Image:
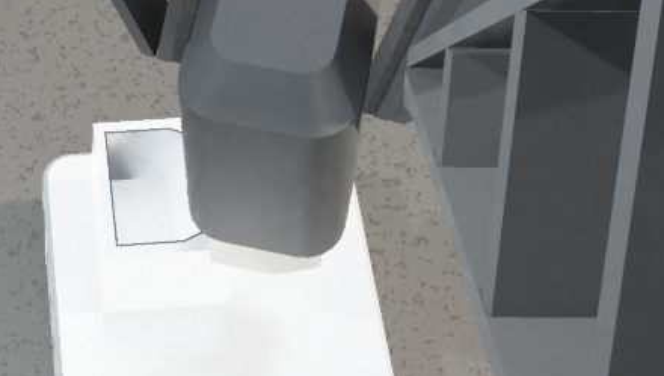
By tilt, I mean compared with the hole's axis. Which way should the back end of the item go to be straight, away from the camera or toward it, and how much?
Away from the camera, 2 degrees.
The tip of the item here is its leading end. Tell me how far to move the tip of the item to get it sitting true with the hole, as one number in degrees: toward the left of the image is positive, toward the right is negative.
6°
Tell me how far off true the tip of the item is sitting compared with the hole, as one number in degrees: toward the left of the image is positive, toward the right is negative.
-6°
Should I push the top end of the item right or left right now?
Right
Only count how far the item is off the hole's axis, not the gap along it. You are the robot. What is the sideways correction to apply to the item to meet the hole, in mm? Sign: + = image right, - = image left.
-15.4 mm
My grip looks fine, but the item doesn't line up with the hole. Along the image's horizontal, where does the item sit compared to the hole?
To the right of it.
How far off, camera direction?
3.9 mm too close to the camera.
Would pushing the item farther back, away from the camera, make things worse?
No
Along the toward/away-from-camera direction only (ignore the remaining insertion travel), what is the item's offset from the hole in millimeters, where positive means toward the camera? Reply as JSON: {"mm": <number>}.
{"mm": 3.9}
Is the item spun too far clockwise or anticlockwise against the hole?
clockwise
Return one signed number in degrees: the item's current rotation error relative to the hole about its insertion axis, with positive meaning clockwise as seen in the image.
20
